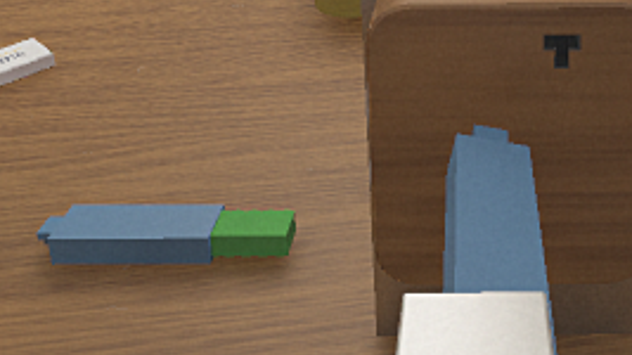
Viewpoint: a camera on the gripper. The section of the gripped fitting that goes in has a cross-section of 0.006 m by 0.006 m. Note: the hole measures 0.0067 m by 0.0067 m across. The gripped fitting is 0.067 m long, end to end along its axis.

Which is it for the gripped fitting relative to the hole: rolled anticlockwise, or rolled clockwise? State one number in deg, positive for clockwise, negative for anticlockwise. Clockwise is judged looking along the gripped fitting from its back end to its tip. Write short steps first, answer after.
Across its tip, its midline runs from (470,137) to (503,143)
Matched to the hole, that would run from (470,141) to (503,140)
So it's rolled about 13° clockwise
Answer: +13
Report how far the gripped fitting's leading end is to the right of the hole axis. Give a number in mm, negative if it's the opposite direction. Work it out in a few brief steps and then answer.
Tip at (486,140), hole at (562,51)
Gap along the axis ≈ 11.2 mm
Pushed straight in, it lands at (485,104)
Its miss has a component of 82.9 px to the left
Scale that way ≈ 5.23 px/mm
Offset = 82.9 / 5.23 = 15.9 mm
Answer: -15.9
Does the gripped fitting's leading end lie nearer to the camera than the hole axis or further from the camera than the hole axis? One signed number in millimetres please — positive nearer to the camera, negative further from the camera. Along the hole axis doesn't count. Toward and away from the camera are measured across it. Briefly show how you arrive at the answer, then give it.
Tip at (486,140), hole at (562,51)
Gap along the axis ≈ 11.2 mm
Pushed straight in, it lands at (485,104)
Its miss has a component of 42.8 px further from the camera
Scale that way ≈ 4.66 px/mm
Offset = 42.8 / 4.66 = 9.2 mm
Answer: -9.2
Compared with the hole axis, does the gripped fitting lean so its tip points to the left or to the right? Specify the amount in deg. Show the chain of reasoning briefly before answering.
Tip at (486,140)
30 mm back along its center line: (493,282)
If it were straight, that would be at (491,277)
The difference has a component of 1.2 px to the right
At about 7.24 px/mm, that's 1.2 / 7.24 = 0.2 mm
Its back end leans asin(0.2 / 30) = 0° that way
Answer: 0°
